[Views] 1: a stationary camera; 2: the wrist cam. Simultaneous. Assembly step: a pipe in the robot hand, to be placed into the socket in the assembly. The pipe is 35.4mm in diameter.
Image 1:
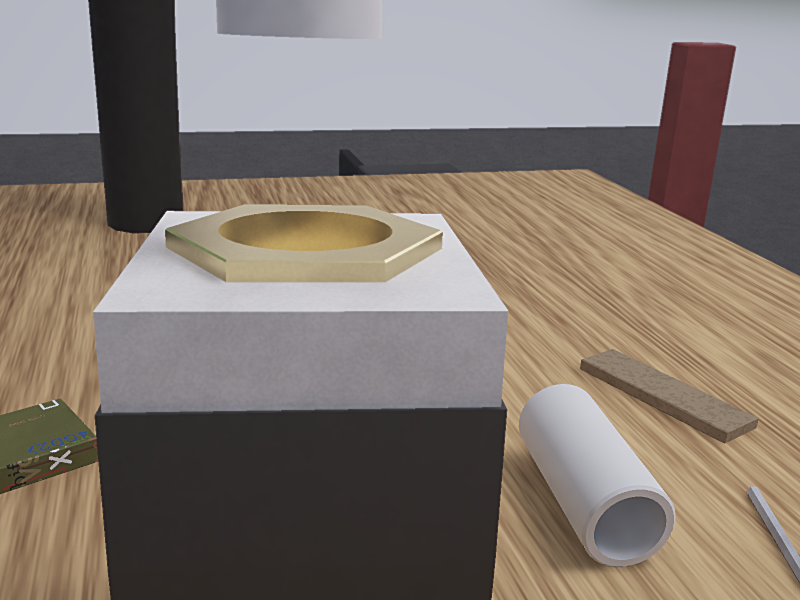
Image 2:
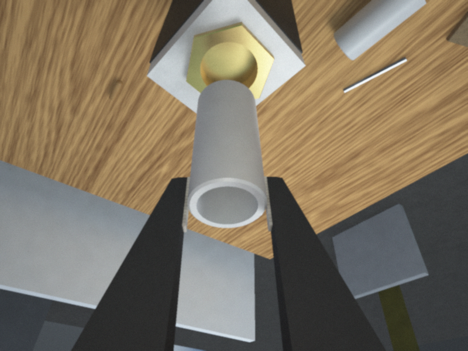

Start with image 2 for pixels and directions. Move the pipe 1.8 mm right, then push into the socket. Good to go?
Yes. It's already straight, so go ahead.

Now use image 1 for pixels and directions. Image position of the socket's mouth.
(306, 229)

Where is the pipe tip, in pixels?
(300, 36)

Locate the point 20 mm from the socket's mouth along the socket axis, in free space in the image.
(306, 143)

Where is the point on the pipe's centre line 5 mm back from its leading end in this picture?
(300, 11)

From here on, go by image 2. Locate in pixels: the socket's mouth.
(229, 70)

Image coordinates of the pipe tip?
(226, 106)

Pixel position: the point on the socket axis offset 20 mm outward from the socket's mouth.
(229, 85)

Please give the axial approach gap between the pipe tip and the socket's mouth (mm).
43.2

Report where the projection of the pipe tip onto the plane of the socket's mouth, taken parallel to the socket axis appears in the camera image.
(226, 70)

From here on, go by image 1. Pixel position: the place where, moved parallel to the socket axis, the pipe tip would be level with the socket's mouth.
(300, 230)

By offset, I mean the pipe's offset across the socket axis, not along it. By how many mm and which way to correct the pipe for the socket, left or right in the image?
1.3 mm right

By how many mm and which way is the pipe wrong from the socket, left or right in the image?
1.3 mm left
